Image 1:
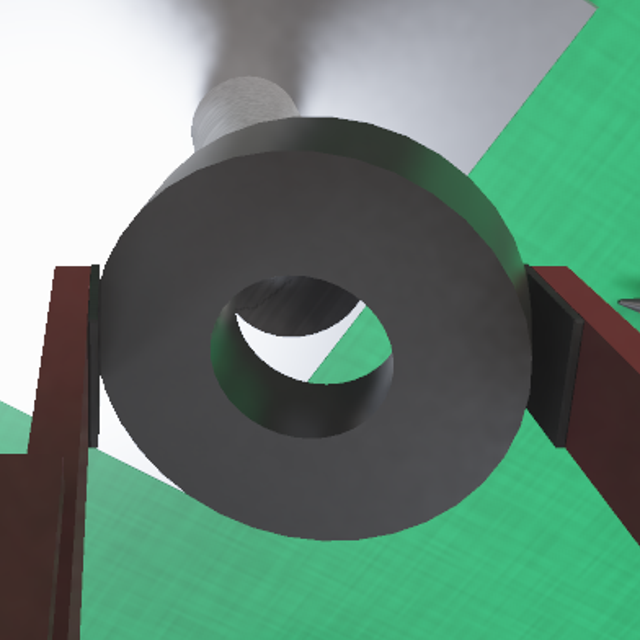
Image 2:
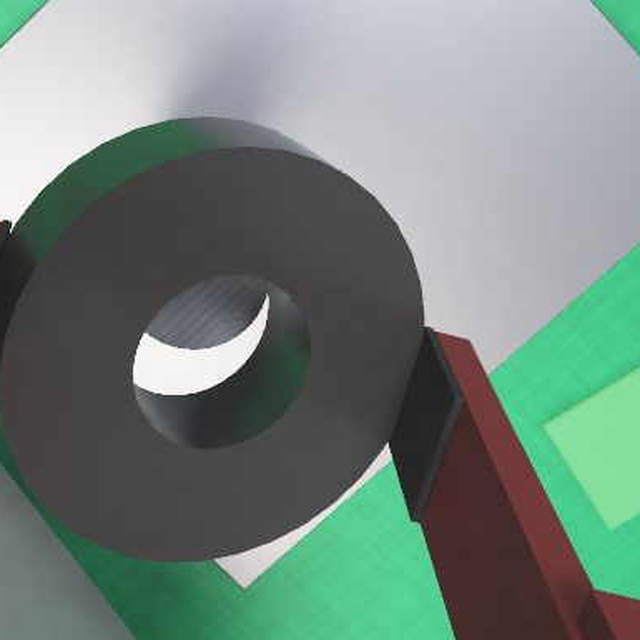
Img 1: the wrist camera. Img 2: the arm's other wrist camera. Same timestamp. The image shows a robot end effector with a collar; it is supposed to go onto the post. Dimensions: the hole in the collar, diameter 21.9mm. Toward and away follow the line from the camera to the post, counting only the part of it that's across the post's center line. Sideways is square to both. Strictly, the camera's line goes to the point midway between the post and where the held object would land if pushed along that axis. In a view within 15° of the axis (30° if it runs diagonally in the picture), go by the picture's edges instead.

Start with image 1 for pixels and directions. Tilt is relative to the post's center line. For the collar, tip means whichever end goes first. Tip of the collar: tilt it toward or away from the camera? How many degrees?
Toward, 7°

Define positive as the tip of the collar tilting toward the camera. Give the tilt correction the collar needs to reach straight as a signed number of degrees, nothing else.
7

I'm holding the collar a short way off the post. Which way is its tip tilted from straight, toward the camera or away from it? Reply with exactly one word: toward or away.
away

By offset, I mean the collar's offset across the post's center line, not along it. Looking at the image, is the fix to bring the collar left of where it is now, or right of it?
The fix is to bring it left.

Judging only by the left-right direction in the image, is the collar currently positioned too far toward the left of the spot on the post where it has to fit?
No

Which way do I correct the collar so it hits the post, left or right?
left

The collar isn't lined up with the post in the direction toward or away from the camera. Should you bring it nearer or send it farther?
Farther

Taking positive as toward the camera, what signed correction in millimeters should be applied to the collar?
-0.6 mm

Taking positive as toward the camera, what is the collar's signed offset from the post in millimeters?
+0.6 mm

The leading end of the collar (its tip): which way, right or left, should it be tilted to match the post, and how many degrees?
Left, 17°

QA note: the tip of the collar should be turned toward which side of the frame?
Left

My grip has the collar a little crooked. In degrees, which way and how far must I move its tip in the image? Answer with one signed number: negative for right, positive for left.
17°
